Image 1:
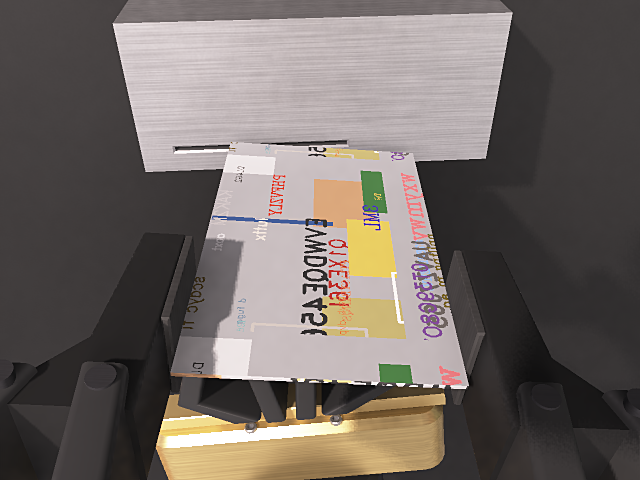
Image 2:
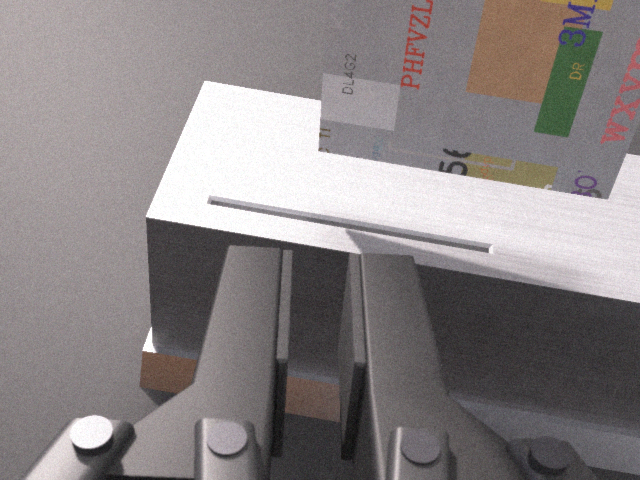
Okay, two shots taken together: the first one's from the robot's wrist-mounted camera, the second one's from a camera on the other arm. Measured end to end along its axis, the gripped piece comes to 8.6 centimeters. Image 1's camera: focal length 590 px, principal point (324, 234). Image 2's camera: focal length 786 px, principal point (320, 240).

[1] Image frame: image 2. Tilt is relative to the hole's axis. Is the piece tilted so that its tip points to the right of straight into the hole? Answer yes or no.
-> yes

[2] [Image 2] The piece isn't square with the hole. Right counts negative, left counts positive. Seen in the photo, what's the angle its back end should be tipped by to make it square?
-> -4°

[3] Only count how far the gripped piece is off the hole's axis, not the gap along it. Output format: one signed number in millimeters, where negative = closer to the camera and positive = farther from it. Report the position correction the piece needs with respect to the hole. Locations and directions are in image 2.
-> -7

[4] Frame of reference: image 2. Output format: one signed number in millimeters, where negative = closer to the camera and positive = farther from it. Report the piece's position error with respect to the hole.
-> 7

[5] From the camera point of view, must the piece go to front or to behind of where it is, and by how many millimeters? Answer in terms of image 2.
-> To front, 7 mm

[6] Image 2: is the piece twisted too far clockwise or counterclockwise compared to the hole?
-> clockwise

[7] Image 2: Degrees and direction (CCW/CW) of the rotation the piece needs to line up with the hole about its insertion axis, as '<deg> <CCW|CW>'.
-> 4 CCW

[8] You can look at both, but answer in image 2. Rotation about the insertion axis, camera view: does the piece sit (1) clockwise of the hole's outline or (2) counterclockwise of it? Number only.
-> 1

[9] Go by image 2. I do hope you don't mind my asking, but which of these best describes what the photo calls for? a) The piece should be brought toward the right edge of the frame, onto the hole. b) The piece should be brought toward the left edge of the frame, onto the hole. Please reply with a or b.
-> b

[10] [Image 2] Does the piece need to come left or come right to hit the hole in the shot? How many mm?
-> Left, 18 mm
